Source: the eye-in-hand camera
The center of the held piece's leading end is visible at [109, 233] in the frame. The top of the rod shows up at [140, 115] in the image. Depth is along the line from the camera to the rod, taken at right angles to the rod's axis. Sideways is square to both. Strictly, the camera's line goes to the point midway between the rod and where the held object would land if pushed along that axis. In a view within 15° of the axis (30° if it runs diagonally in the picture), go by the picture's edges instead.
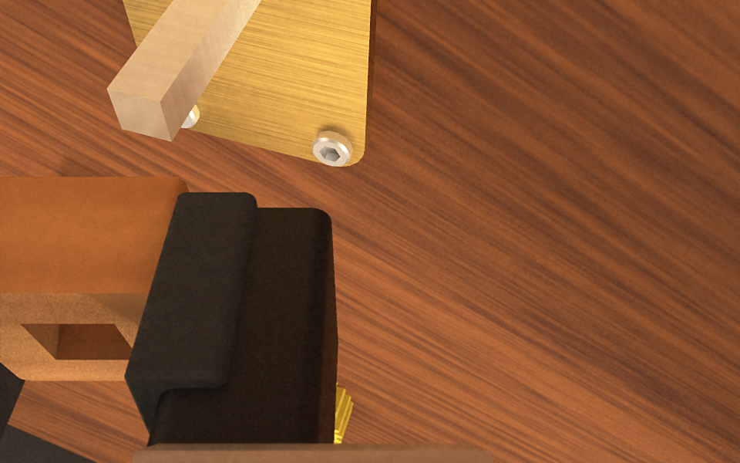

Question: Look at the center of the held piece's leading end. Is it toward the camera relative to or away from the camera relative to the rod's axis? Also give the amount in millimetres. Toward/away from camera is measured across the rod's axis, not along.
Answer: 4.1 mm away
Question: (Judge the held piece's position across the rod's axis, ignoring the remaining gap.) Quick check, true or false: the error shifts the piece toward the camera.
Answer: False
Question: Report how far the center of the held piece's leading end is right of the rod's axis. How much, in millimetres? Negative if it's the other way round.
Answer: 4.1
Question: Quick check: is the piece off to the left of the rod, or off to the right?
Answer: It's off to the right.
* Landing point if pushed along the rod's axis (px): [161, 152]
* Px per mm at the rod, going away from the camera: 5.0
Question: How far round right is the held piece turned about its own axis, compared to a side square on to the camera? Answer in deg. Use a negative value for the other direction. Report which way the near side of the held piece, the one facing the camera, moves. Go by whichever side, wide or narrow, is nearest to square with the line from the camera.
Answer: -24
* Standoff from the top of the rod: 12.1 mm
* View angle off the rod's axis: 56°
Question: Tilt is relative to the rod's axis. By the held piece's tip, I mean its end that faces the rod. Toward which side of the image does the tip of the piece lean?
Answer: Left
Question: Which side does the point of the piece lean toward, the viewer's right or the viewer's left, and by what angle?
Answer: The viewer's left, 15°
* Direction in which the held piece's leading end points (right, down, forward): [0.00, -0.84, 0.54]
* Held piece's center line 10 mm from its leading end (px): [89, 318]
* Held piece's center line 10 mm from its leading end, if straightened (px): [59, 312]
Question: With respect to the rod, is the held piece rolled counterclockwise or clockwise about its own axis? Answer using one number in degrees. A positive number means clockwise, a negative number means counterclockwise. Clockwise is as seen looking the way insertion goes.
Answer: -2
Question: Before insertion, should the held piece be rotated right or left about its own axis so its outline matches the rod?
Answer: Right
